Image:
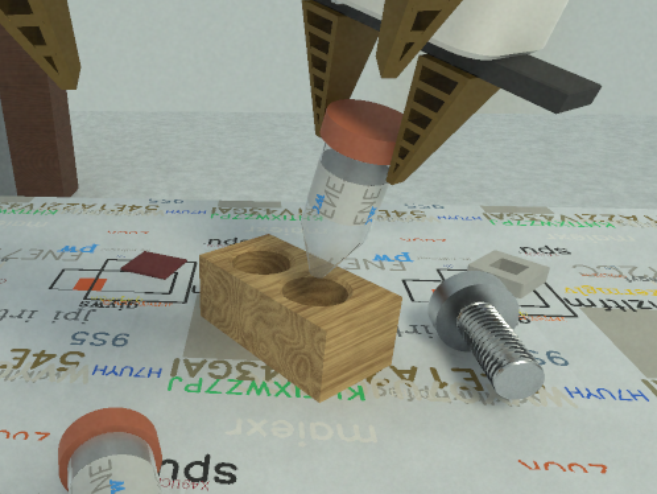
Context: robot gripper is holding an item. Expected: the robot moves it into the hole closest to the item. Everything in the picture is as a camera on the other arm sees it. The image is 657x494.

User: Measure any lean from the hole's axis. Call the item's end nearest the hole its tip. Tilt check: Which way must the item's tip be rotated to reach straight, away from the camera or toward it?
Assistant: The tip must be rotated 11° toward the camera.
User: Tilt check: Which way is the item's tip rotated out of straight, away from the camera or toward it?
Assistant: The tip is rotated 11° away from the camera.
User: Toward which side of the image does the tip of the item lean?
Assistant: Left
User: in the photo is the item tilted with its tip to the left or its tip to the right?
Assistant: left
